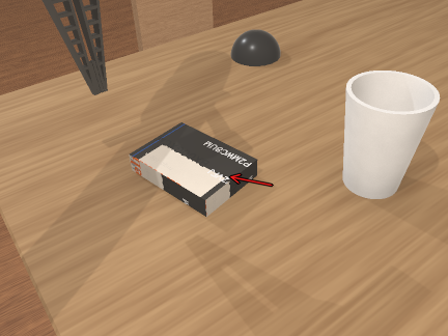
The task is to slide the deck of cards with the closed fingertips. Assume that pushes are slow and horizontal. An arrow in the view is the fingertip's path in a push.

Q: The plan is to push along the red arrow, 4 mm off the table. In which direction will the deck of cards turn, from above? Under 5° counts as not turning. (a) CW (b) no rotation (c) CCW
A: b
